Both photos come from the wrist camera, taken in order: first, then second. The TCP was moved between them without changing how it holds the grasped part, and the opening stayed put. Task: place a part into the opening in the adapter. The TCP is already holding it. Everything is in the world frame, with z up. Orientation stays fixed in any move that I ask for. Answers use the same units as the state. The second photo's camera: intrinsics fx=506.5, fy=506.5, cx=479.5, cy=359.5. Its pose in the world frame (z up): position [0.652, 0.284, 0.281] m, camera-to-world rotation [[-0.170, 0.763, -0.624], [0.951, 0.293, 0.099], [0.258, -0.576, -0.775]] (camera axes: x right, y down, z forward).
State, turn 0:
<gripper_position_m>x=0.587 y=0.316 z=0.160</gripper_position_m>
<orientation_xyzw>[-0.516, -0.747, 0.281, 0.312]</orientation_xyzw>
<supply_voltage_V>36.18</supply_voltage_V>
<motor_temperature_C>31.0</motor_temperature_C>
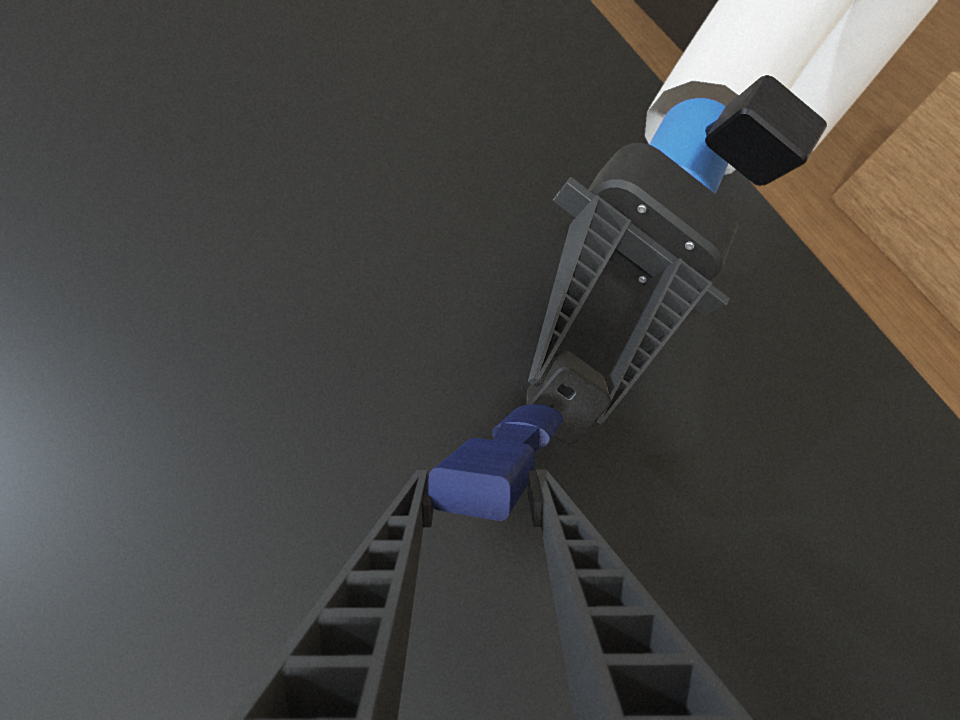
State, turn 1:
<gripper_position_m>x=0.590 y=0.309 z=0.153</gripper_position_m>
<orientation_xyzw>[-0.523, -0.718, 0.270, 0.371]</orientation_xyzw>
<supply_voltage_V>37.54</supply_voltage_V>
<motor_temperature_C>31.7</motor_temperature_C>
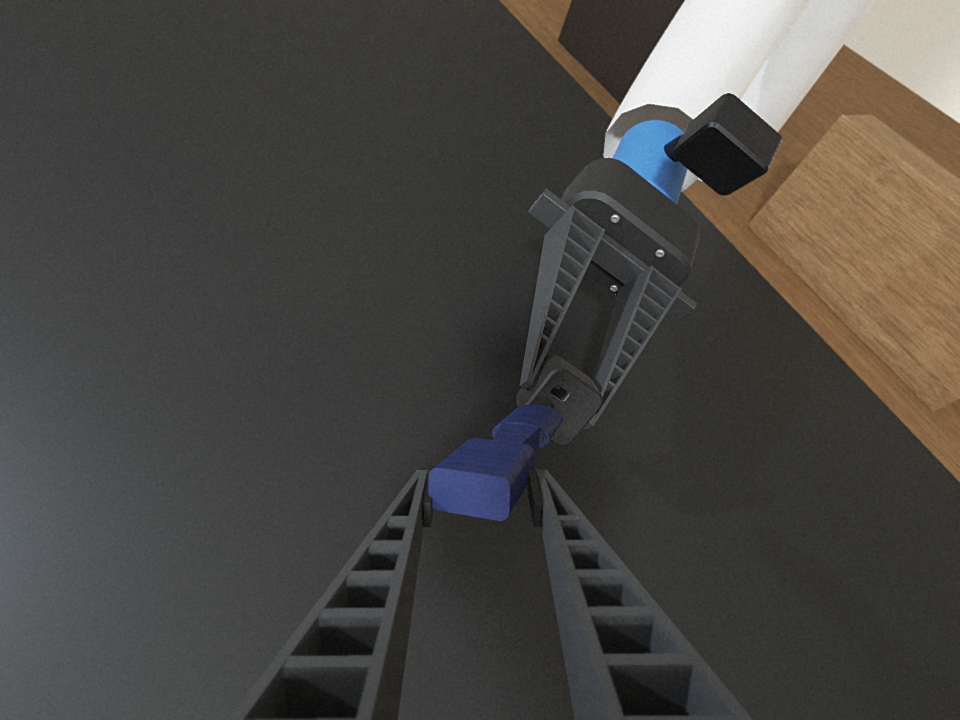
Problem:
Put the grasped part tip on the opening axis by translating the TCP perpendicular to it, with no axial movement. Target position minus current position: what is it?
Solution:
x=-0.001 y=0.010 z=0.001
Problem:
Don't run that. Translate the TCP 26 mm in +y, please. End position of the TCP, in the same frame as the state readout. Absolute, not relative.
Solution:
x=0.590 y=0.335 z=0.153
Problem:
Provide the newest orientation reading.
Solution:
[-0.523, -0.718, 0.270, 0.371]
